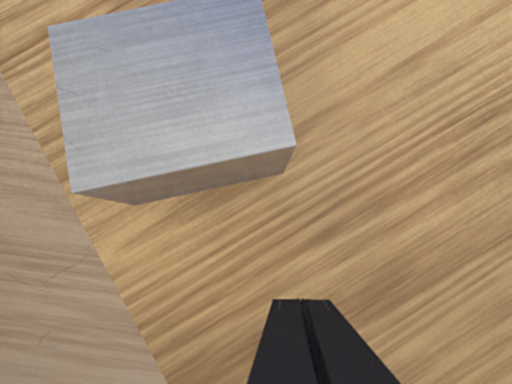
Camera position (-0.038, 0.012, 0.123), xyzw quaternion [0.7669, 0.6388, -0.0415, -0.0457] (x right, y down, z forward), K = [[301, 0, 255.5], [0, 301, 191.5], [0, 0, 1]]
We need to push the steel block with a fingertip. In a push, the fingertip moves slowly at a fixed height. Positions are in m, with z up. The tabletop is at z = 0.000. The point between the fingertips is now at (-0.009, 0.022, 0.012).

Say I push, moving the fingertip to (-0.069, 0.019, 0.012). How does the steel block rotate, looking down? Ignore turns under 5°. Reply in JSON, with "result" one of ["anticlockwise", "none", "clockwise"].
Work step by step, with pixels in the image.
The push goes from (300, 303) to (259, 144).
In the image, it goes mostly up.
The center of mass is at (186, 112). Projected to the push's height, it's at (191, 122).
The push's line passes right of the center of mass.
Pushing up, right of the center of mass, turns it counterclockwise.
Answer: {"result": "anticlockwise"}
